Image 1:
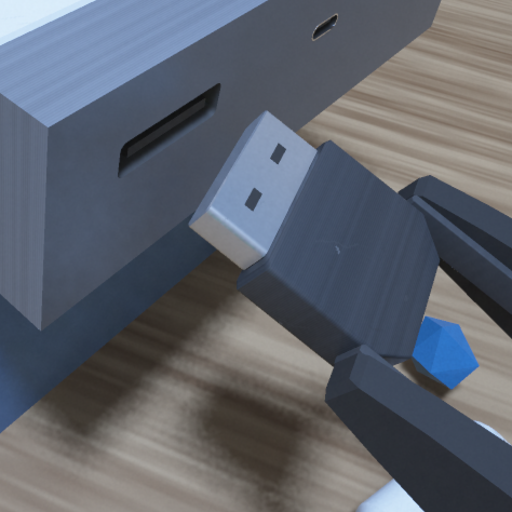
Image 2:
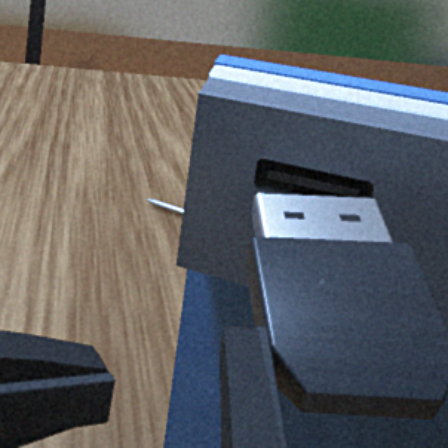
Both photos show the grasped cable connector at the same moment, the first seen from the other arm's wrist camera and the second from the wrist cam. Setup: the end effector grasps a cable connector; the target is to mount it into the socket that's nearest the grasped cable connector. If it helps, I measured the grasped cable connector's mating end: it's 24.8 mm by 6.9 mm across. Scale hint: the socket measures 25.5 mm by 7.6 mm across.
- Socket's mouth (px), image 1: (171, 128)
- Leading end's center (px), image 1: (228, 164)
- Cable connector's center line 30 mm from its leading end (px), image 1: (377, 283)
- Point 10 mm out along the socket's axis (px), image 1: (219, 159)
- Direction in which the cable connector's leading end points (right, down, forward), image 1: [-0.78, -0.62, 0.01]
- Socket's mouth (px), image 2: (311, 185)
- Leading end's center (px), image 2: (312, 206)
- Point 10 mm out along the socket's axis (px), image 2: (312, 203)
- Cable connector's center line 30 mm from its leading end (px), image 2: (356, 357)
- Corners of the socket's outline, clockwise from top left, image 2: (257, 157), (375, 182), (369, 214), (252, 187)
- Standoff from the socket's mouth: 11.9 mm
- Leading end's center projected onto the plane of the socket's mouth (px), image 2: (311, 184)
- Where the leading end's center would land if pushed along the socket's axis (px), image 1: (171, 127)

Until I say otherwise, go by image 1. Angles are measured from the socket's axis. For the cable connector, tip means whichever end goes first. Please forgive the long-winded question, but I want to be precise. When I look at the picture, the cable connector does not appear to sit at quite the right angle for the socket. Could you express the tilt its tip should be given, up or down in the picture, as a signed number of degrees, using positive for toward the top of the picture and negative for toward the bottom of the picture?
-5.6°

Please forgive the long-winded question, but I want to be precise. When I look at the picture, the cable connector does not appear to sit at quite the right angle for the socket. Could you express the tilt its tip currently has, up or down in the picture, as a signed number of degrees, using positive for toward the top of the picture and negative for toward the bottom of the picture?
+5.6°

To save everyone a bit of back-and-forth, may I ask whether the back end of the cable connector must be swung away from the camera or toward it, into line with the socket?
Toward

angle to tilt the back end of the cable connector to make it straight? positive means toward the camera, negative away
+29.8°

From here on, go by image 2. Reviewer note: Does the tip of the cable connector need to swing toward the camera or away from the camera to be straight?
The tip needs to swing 28.2° away from the camera.
